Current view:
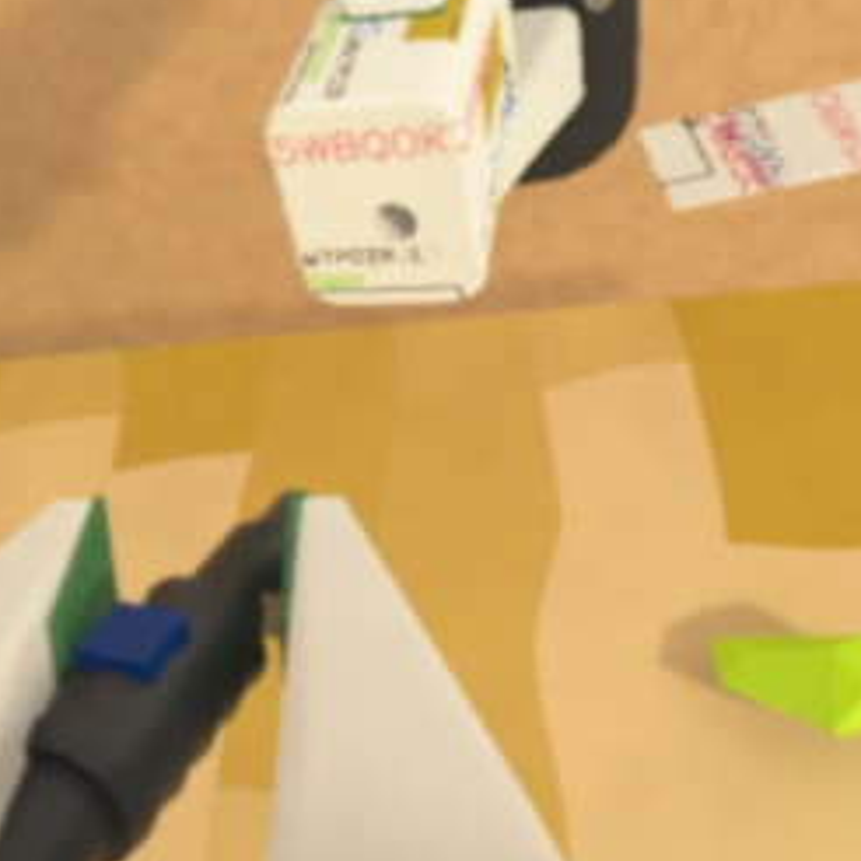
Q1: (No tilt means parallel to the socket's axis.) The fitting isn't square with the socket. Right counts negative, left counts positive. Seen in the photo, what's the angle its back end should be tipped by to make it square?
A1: -15.0°
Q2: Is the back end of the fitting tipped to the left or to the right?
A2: left
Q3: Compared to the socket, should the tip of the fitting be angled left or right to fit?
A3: Left.
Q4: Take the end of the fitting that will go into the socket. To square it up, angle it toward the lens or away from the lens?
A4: Toward the lens
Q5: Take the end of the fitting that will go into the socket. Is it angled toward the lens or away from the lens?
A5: Away from the lens
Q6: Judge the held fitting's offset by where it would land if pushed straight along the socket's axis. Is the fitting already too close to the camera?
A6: Yes
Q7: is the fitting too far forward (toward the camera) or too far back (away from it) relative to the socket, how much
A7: too far forward, 1.6 mm
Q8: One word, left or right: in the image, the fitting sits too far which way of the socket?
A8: left
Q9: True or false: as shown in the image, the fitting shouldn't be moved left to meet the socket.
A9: True
